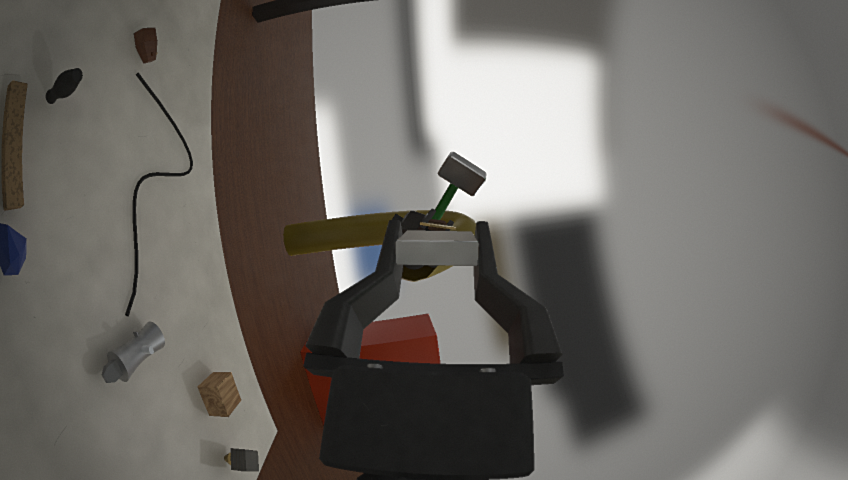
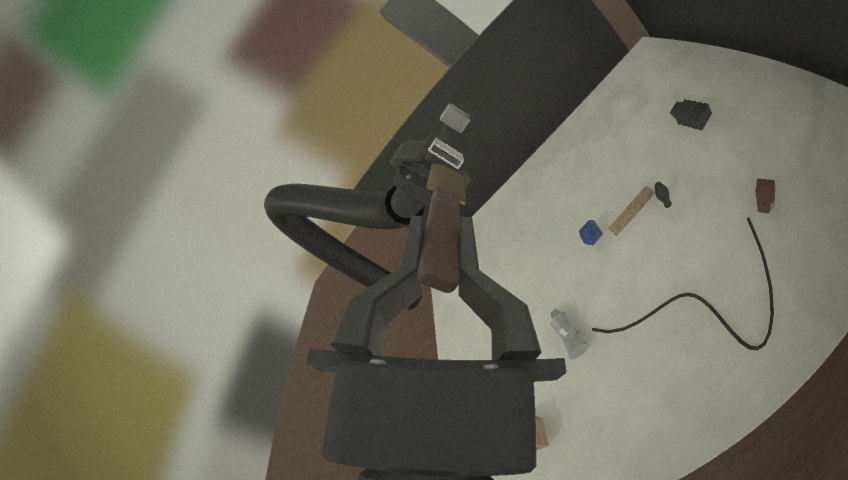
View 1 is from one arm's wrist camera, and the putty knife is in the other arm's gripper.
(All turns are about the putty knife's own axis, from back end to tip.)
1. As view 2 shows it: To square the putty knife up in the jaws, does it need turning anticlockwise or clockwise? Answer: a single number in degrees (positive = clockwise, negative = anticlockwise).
-25.0
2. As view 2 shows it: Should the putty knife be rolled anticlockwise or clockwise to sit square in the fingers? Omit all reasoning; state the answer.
Anticlockwise
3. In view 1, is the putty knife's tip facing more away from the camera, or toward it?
Toward
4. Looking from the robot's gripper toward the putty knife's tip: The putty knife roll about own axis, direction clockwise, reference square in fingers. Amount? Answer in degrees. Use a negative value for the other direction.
25.0
